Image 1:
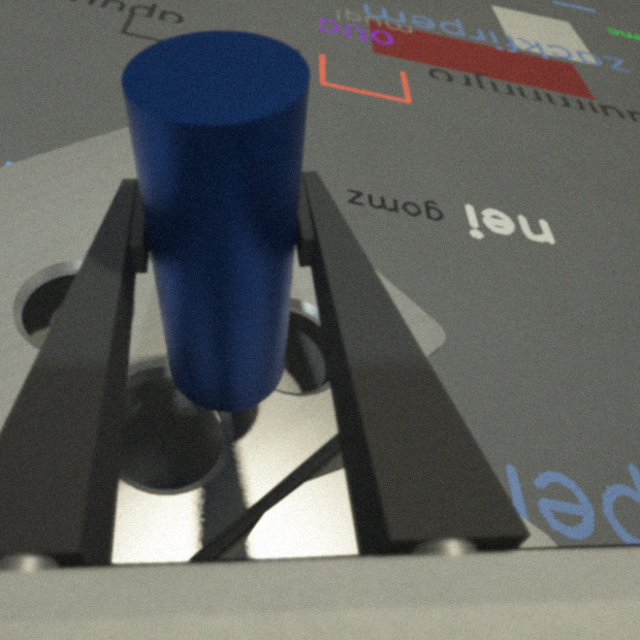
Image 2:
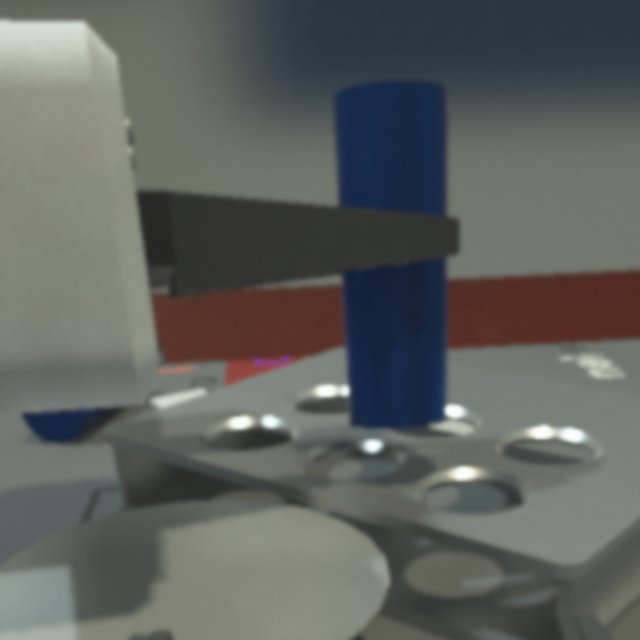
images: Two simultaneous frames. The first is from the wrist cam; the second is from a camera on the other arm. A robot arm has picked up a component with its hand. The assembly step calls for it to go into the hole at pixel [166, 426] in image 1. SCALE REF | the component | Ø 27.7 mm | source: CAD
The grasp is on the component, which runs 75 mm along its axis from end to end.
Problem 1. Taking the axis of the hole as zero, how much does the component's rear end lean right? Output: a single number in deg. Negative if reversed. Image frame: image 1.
-11.2
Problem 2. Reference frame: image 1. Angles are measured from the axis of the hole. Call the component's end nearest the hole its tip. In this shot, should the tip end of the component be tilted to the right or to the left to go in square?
It should be tilted to the left.
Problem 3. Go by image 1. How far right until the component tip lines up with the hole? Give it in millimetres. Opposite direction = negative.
-10
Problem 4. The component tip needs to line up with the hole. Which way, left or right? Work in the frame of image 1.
Left
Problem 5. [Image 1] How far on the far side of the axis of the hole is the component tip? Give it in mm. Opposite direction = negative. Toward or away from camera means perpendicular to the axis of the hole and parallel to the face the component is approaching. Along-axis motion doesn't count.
14
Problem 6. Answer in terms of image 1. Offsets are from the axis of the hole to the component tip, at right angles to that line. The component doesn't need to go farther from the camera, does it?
No, it doesn't.
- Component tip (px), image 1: (226, 359)
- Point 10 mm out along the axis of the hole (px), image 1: (171, 406)
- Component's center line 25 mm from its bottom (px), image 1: (224, 292)
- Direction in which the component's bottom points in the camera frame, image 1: [0.03, 0.70, 0.71]
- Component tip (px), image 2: (398, 422)
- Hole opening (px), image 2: (351, 459)
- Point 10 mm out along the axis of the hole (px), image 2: (350, 426)
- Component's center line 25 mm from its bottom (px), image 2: (395, 323)
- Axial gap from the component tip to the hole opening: 14 mm
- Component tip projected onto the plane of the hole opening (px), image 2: (398, 470)
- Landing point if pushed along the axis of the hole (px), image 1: (217, 388)
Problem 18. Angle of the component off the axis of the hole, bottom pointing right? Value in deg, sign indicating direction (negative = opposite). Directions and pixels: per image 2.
1.1
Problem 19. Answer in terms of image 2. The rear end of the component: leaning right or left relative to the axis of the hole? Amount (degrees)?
1.1 degrees left
